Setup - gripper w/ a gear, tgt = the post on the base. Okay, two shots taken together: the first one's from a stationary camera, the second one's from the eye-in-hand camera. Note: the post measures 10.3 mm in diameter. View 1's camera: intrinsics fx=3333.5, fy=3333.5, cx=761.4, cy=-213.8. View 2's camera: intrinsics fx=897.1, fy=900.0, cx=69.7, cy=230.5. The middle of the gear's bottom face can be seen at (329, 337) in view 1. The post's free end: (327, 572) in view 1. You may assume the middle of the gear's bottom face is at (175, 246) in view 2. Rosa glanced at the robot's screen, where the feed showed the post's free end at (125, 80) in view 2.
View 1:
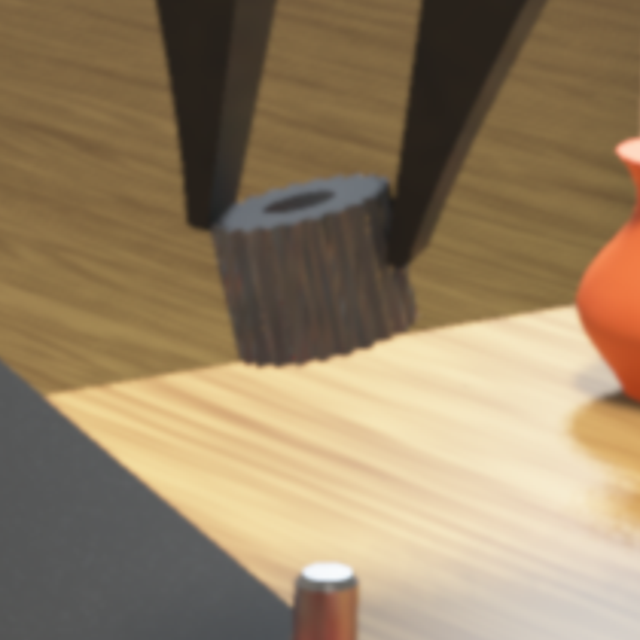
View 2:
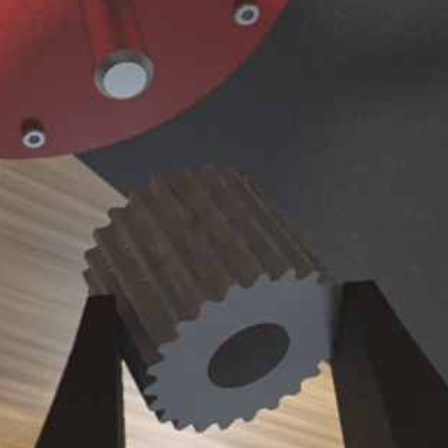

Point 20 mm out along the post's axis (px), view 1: (332, 446)
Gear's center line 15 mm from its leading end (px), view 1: (308, 245)
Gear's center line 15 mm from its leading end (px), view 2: (223, 317)
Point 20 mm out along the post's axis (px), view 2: (144, 158)
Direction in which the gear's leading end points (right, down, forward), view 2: [-0.33, -0.61, 0.72]
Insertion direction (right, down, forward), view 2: [-0.11, -0.72, 0.69]
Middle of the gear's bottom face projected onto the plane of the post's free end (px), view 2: (135, 89)
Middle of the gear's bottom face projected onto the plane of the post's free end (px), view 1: (319, 566)
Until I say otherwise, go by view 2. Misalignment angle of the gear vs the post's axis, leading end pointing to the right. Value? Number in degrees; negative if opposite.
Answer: -14
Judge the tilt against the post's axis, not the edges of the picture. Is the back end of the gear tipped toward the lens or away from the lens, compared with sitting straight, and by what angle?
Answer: Toward the lens, 2°
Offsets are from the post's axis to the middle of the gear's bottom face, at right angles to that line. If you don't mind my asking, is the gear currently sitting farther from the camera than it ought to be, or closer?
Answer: farther
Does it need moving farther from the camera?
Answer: No.
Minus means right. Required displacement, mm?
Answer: 1.4 mm
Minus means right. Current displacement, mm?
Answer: -1.4 mm
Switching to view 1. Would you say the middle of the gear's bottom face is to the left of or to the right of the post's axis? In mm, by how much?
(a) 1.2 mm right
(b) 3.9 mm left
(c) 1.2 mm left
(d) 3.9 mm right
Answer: c
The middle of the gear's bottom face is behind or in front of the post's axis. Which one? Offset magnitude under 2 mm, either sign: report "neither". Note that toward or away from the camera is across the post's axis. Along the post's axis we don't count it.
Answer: Behind
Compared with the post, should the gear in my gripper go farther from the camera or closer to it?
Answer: It should go closer to the camera.
